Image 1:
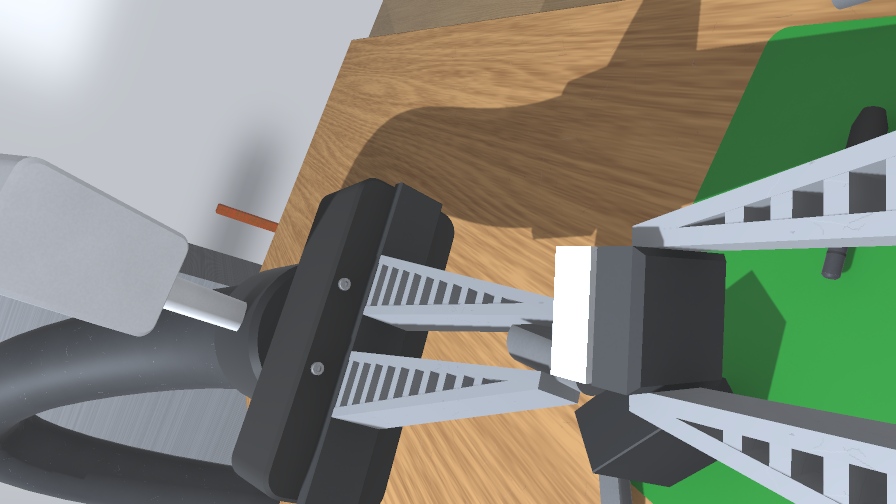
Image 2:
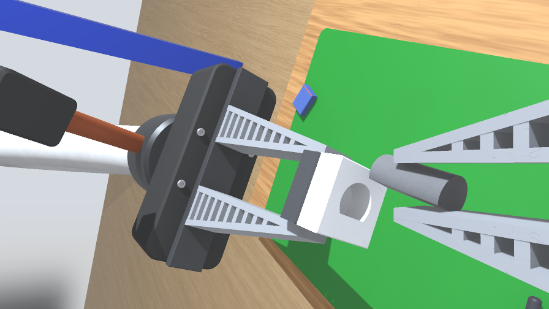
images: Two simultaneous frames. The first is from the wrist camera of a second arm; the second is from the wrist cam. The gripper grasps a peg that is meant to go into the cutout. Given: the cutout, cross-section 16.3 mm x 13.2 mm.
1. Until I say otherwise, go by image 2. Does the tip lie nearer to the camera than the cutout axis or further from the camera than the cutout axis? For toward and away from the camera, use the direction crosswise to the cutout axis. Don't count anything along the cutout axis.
Further
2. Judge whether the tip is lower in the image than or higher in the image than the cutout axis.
Higher
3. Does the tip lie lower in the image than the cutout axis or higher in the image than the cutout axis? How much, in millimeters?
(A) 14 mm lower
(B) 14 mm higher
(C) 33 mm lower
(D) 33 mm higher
B
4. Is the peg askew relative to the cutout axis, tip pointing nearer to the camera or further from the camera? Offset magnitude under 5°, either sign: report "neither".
neither
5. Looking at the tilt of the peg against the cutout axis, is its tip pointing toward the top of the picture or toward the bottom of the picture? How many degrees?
7.5° up
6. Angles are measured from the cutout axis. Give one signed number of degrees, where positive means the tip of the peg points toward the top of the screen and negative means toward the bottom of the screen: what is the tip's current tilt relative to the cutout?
7.5
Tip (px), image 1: (597, 367)
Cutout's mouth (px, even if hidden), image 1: (598, 310)
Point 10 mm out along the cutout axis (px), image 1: (569, 306)
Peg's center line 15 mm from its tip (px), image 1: (557, 350)
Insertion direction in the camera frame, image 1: [0.51, 0.01, -0.86]
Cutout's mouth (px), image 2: (355, 204)
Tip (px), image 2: (383, 173)
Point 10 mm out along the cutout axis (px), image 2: (377, 211)
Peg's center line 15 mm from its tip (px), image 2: (416, 185)
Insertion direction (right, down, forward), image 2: [-0.55, -0.11, 0.83]
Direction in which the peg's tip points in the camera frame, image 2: [-0.50, -0.23, 0.83]
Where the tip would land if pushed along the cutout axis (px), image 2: (375, 171)
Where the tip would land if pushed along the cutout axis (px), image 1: (608, 370)
